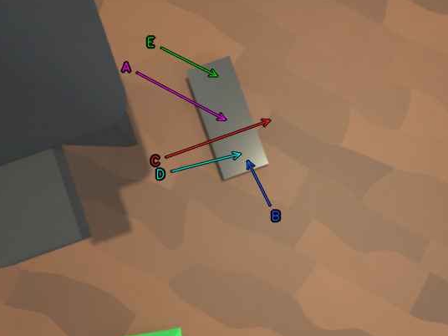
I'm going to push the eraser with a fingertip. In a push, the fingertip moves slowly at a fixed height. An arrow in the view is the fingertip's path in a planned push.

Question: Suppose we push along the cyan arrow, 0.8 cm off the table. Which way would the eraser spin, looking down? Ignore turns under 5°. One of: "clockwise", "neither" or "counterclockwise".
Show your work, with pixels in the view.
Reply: The push goes from (171, 171) to (240, 154).
In the view, it goes mostly right.
The center of mass is at (227, 119).
The push's line passes below the center of mass.
Pushing right, below the center of mass, turns it counterclockwise.
Answer: counterclockwise
